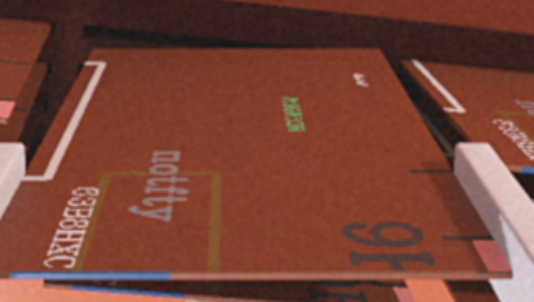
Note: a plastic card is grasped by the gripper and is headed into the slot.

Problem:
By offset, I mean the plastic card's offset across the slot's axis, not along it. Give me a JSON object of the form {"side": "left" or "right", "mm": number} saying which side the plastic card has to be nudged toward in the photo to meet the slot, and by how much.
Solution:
{"side": "left", "mm": 1}
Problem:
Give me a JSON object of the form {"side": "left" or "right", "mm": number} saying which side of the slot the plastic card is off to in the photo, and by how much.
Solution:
{"side": "right", "mm": 1}
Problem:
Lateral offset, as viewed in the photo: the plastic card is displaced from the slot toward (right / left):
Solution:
Right
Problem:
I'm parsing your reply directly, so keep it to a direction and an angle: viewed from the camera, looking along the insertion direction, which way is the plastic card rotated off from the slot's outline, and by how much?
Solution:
counterclockwise 7°
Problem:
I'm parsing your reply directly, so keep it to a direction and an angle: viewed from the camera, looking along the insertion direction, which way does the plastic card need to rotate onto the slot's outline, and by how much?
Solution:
clockwise 7°
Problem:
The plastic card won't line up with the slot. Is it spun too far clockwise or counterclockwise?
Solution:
It's spun 7° too far counterclockwise.
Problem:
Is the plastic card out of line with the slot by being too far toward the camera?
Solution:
No
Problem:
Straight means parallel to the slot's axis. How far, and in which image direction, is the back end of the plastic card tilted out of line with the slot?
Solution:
4° to the left
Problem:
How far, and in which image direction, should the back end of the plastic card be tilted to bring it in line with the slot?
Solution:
4° to the right
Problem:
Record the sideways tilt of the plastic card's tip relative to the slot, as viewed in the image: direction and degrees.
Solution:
Right, 4°
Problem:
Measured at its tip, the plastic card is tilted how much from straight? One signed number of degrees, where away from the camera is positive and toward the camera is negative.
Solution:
+2°
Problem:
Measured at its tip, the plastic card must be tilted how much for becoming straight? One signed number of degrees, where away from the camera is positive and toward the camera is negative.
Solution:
-2°
